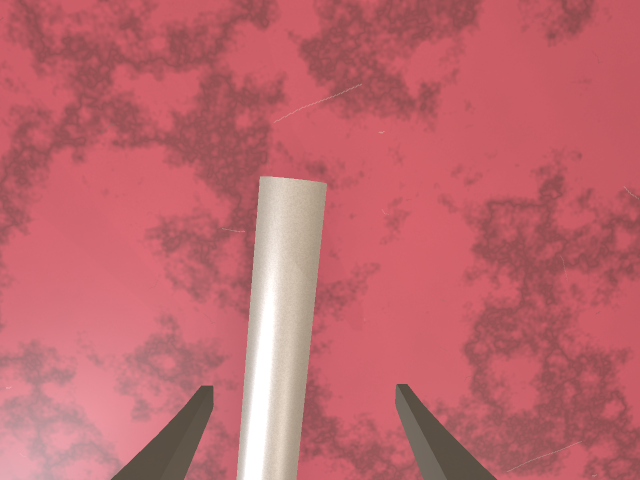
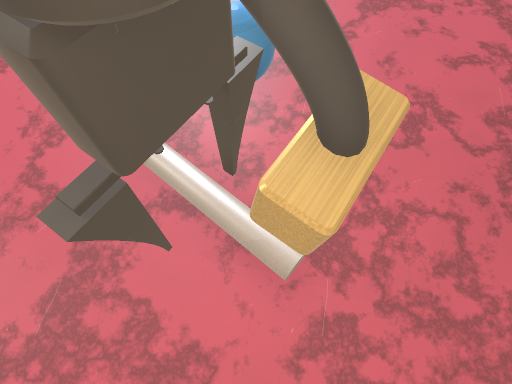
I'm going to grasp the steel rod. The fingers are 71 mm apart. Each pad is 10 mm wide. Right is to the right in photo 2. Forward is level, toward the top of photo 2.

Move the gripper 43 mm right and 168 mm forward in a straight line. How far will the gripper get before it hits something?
About 42 mm
